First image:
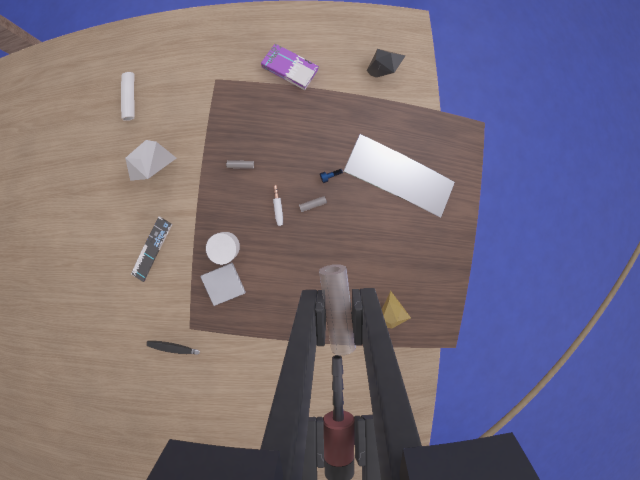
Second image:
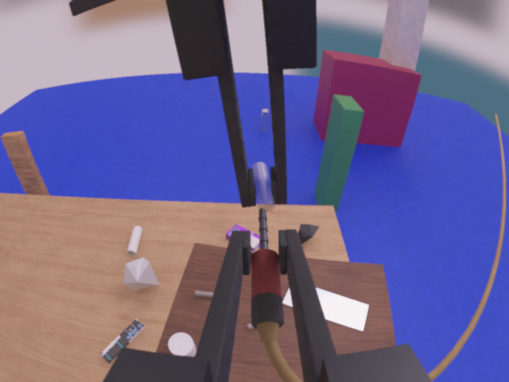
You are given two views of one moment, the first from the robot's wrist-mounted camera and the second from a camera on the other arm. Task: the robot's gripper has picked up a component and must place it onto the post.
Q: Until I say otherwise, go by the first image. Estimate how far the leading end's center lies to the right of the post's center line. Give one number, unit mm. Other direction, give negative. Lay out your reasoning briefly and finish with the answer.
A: Leading end at (343, 348), post at (337, 357)
Gap along the axis ≈ 2.6 mm
Pushed straight on, it lands at (343, 355)
Its miss has a component of 6.7 px right
Scale that way ≈ 3.03 px/mm
Offset = 6.7 / 3.03 = 2.2 mm
Answer: 2.2

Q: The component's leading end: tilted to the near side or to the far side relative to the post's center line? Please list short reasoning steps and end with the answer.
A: If it were straight, the component would be seen about 63° from end-on
It's seen about 56° from end-on
Its tail end leans 63 - 56 = 7° to the near side, so its leading end points to the far side
Answer: Far side

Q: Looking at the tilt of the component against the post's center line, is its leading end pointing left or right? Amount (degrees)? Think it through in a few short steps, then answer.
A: Leading end at (343, 348)
20 mm back along its center line: (336, 294)
If it were straight, that would be at (342, 291)
The difference has a component of 6.3 px left
At about 3.25 px/mm, that's 6.3 / 3.25 = 1.9 mm
Its tail end leans asin(1.9 / 20) = 5° that way, so its leading end points right
Answer: Right, 5°

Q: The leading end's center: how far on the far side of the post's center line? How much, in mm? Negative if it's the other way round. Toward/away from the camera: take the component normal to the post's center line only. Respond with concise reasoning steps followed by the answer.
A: The first image: leading end at (343, 348), post at (337, 357)
The second image: leading end at (266, 207), post at (262, 210)
Let g be the gap along the axis, d the offset away from the first image's camera, and s the offset to the right in the first image
s ≈ 2.2 mm
In the first image it looks 2.7 mm out along the axis: 0.88 g + 0.48 d - 0.01 s = 2.7
In the second image it looks 1.3 mm out along the axis: 0.73 g - 0.68 d + 0.03 s = 1.3
Solving: g = 2.6 mm, d = 0.9 mm
Answer: 0.9
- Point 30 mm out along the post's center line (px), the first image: (334, 269)
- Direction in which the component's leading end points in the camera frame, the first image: [0.14, 0.95, 0.27]
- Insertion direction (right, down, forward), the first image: [0.04, 0.99, 0.16]
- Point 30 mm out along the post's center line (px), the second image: (260, 171)
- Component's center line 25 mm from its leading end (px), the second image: (259, 171)
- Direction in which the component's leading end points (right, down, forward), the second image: [0.13, 0.76, -0.64]
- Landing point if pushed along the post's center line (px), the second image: (267, 211)

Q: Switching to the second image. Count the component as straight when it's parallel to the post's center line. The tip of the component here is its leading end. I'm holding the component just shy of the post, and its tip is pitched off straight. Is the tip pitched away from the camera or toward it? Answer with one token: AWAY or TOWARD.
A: AWAY

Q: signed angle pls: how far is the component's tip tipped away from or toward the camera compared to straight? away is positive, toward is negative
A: +7°
